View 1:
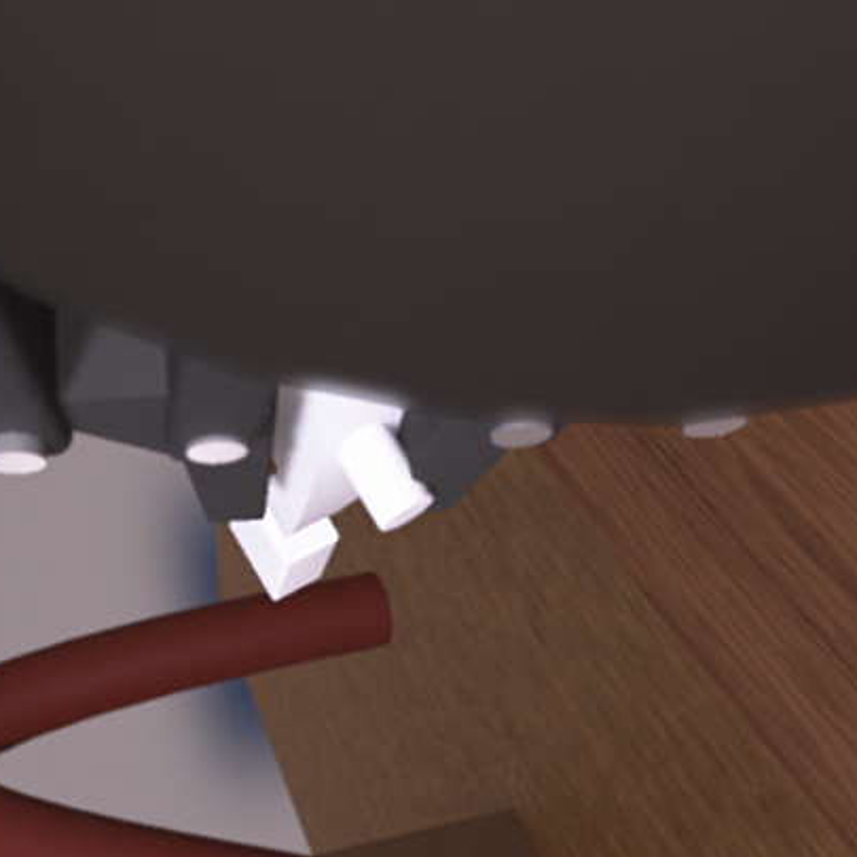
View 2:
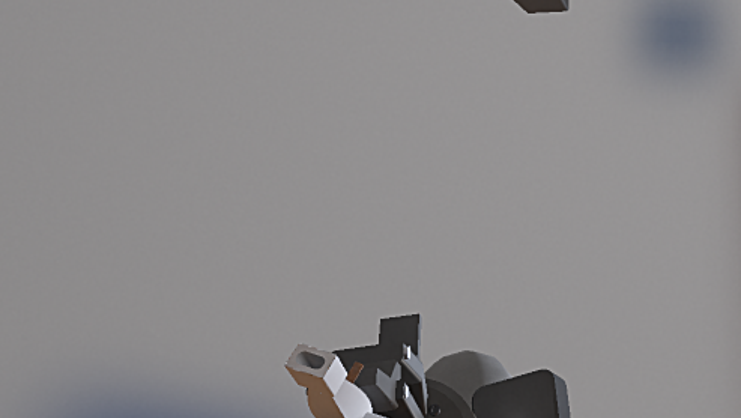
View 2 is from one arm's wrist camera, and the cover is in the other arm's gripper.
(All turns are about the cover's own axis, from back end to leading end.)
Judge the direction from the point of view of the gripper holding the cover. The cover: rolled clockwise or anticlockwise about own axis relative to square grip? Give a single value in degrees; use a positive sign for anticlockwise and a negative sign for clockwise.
26

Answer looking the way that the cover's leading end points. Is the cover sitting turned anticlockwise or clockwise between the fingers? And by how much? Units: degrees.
Anticlockwise, 26 deg

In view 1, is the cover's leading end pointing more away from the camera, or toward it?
Away

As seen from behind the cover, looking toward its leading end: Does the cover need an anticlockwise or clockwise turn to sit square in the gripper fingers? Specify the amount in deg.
Clockwise, 26 deg

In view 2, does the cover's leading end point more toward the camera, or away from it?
Toward
